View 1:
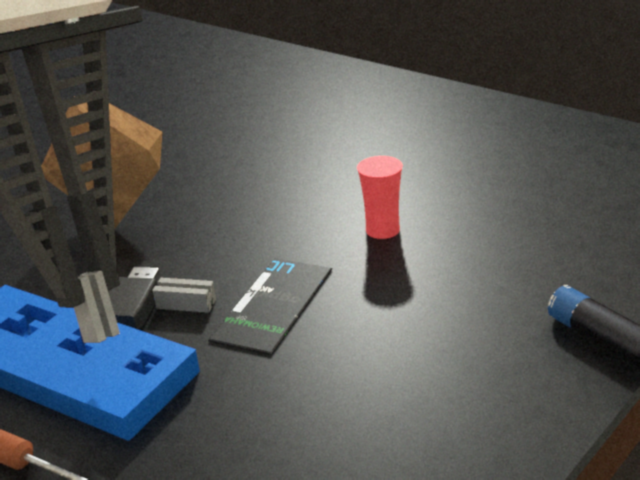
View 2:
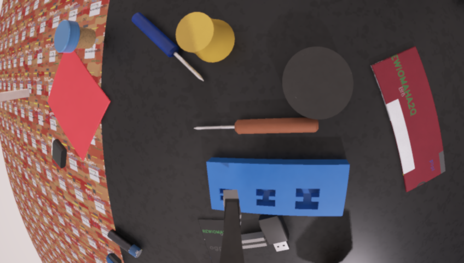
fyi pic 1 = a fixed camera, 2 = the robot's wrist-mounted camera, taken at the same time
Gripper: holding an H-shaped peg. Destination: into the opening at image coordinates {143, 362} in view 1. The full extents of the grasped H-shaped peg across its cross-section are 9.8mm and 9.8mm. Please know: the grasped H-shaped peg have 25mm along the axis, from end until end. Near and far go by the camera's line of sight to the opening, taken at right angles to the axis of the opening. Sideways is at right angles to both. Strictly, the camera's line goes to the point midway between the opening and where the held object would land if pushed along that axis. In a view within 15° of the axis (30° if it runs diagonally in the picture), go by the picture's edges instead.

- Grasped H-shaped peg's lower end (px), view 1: [102, 338]
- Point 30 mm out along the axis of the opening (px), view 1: [128, 299]
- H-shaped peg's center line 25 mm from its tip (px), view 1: [83, 275]
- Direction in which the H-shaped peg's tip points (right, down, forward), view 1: [0.24, 0.96, 0.14]
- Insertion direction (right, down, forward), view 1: [0.08, 0.85, 0.53]
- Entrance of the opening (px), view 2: [226, 195]
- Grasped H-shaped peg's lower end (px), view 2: [230, 194]
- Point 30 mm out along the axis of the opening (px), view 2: [212, 215]
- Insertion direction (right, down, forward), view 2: [0.28, -0.21, 0.93]
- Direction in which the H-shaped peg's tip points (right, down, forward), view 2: [-0.09, -0.43, 0.90]
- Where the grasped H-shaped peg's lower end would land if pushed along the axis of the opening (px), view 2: [235, 185]
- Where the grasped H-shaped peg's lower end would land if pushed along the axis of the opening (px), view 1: [110, 370]
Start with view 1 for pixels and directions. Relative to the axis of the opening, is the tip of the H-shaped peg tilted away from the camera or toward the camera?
Toward
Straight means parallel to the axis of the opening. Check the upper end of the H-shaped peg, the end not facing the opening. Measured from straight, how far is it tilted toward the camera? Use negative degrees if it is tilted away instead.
-25°
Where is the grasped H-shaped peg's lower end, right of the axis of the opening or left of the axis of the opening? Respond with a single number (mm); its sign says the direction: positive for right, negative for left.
-13
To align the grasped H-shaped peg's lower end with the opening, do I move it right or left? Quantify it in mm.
Right, 13 mm
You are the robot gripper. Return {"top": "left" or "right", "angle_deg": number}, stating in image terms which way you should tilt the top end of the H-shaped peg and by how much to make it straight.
{"top": "right", "angle_deg": 2}
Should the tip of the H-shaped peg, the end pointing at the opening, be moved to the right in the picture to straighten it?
No
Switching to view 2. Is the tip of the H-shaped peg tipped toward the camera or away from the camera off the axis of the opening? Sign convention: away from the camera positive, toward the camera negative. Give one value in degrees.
-1
